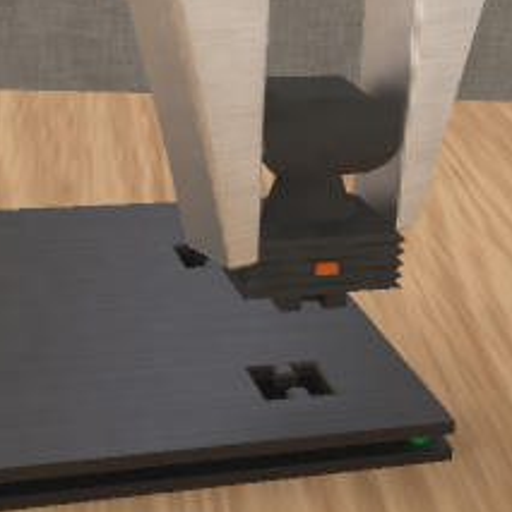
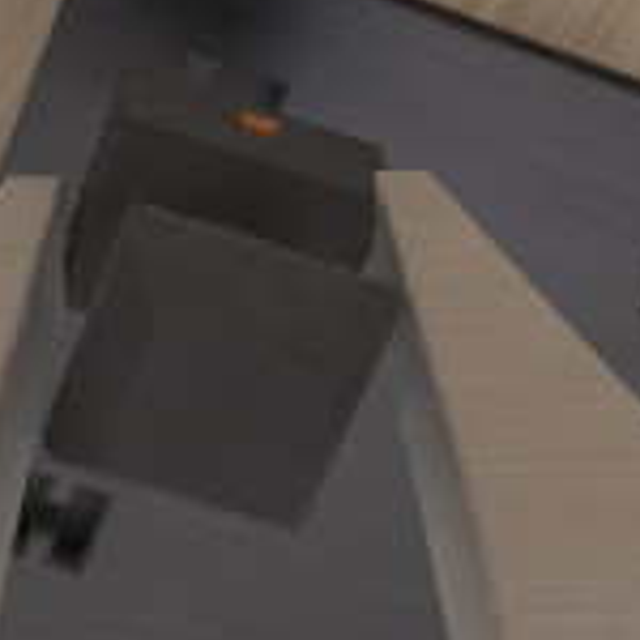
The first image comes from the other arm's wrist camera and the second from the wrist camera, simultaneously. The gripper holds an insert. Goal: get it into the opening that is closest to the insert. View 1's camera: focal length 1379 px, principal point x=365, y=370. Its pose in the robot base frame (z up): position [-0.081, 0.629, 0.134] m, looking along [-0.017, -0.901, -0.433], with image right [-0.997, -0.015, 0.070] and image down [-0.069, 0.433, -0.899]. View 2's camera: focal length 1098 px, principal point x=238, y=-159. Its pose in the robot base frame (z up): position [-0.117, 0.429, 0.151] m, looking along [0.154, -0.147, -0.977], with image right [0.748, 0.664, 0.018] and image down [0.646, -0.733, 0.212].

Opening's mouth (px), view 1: x=292, y=380
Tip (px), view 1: x=302, y=297
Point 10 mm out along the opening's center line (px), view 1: x=294, y=335
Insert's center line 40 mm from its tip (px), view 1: x=312, y=98
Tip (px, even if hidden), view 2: x=219, y=173
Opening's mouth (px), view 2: x=219, y=115
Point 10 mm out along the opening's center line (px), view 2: x=219, y=150
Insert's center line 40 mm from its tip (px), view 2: x=219, y=406
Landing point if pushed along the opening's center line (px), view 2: x=219, y=104
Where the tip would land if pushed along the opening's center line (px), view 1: x=297, y=383

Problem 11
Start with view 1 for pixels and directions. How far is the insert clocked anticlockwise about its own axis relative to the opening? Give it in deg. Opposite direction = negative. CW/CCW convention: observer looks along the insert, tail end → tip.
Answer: 1

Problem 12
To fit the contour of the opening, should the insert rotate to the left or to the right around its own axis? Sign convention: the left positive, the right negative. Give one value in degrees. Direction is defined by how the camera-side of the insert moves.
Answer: 1

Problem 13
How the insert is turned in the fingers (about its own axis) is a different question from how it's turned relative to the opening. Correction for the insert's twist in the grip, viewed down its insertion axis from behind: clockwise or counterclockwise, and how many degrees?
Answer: Counterclockwise 21°

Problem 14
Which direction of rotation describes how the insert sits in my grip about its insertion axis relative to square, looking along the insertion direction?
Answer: Clockwise

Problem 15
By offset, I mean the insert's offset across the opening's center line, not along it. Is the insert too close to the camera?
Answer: Yes.

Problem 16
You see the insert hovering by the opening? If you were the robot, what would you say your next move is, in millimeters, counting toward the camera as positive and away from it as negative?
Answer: -1 mm
